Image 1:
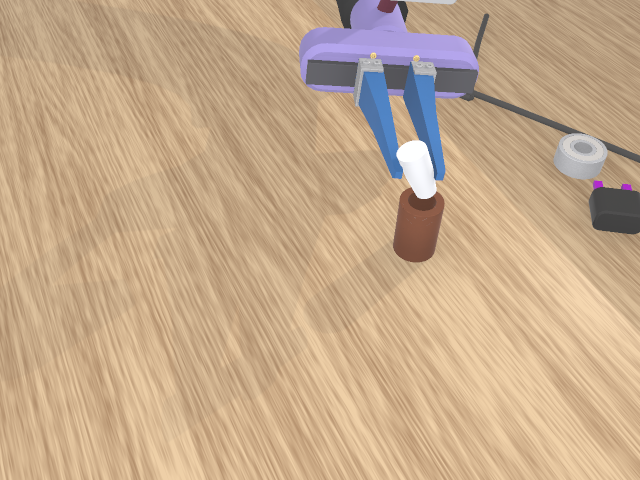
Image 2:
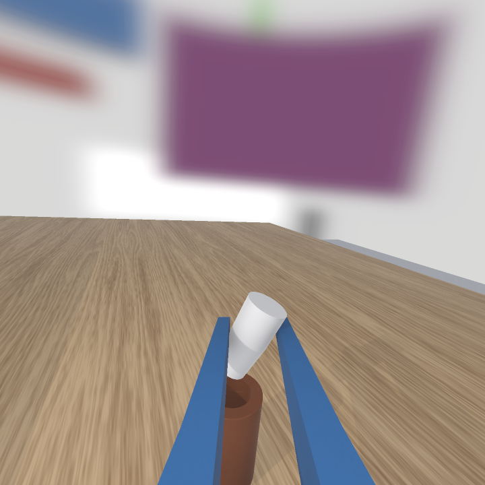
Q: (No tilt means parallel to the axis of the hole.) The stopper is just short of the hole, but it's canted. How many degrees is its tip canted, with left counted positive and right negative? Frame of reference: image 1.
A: -21°
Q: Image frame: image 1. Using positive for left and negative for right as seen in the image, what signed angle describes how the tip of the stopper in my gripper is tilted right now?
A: -21°
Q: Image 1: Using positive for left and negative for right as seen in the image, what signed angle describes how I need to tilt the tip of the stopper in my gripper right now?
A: 21°
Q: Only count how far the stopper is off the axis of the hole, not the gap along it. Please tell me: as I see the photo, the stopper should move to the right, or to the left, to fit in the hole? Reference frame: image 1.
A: To the left
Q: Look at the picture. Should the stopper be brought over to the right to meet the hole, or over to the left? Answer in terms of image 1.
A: left
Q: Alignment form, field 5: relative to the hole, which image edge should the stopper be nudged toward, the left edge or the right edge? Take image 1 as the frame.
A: Left edge
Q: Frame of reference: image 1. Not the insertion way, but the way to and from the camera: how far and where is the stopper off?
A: 2 mm too close to the camera
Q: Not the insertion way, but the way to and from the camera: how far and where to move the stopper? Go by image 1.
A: 2 mm farther from the camera
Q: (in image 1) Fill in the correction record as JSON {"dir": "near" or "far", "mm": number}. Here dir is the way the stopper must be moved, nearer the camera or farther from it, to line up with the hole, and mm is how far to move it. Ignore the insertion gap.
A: {"dir": "far", "mm": 2}
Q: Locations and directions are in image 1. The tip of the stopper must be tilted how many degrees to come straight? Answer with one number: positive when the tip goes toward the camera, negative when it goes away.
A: +6°
